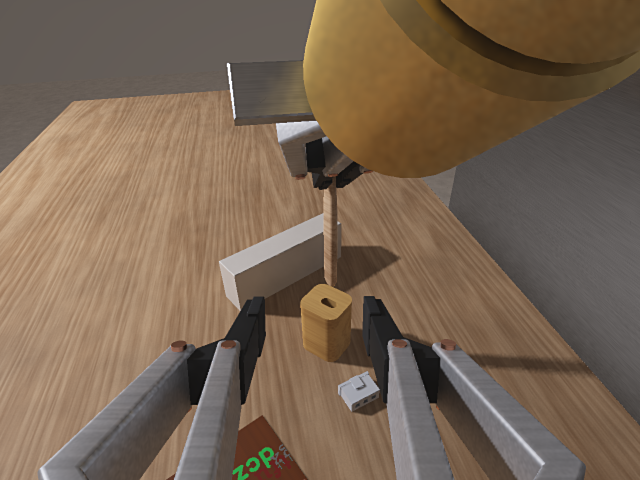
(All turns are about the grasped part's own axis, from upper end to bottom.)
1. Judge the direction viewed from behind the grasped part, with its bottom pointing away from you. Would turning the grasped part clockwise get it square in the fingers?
Yes
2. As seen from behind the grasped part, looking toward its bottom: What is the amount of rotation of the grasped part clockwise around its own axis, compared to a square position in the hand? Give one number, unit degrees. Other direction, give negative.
-19.9
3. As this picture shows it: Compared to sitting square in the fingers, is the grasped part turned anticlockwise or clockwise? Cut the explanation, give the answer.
Anticlockwise
